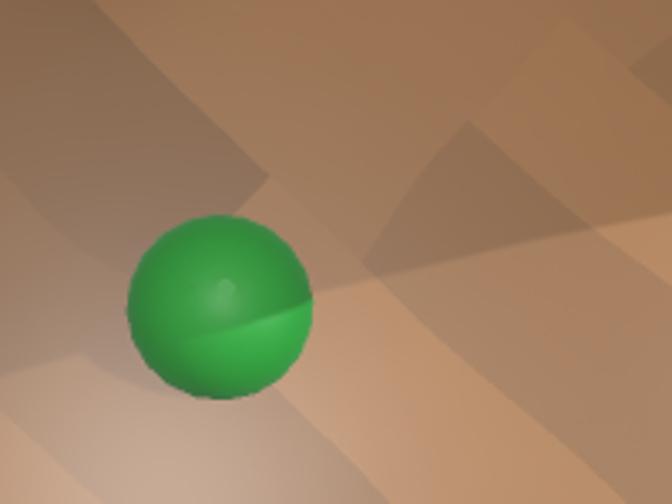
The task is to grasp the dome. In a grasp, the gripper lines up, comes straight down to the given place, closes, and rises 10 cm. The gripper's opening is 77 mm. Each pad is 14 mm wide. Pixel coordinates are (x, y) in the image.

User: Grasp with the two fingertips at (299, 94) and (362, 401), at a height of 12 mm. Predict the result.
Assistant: The fingers miss it, and close on air.
